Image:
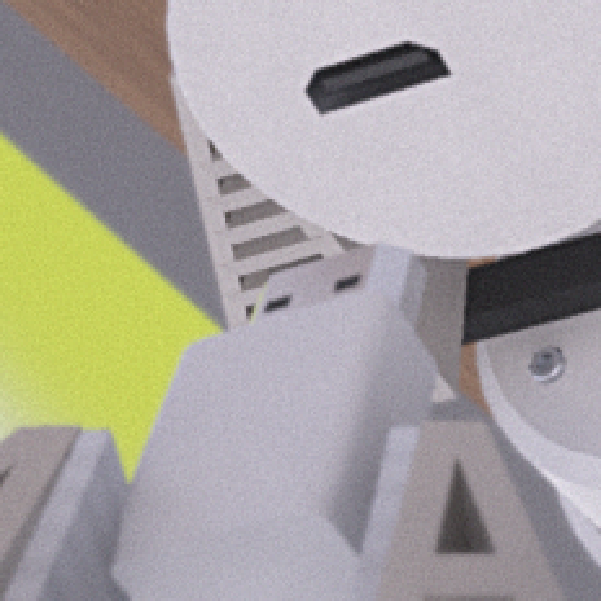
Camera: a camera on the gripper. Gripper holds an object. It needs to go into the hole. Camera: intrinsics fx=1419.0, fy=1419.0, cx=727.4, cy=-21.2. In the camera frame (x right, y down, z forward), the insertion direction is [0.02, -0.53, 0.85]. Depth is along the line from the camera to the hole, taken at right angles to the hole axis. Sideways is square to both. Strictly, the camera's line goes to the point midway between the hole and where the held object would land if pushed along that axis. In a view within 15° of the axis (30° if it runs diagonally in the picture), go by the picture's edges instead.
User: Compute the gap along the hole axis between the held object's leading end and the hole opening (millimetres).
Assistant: 26
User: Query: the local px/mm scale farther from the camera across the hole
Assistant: 8.1
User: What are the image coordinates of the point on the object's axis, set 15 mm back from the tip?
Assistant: (293, 419)
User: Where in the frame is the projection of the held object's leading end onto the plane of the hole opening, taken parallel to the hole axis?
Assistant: (406, 83)
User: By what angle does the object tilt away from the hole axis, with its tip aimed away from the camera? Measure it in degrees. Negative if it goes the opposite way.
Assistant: 1
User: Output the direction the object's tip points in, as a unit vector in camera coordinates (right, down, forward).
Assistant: [-0.02, -0.52, 0.85]
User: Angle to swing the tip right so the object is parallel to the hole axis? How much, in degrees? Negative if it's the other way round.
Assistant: 2
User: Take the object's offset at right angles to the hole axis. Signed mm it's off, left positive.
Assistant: -3 mm
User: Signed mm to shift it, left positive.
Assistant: 3 mm
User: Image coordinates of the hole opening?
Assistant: (373, 75)
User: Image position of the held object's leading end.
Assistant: (338, 275)
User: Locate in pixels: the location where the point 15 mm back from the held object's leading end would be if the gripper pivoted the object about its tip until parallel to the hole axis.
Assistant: (286, 421)
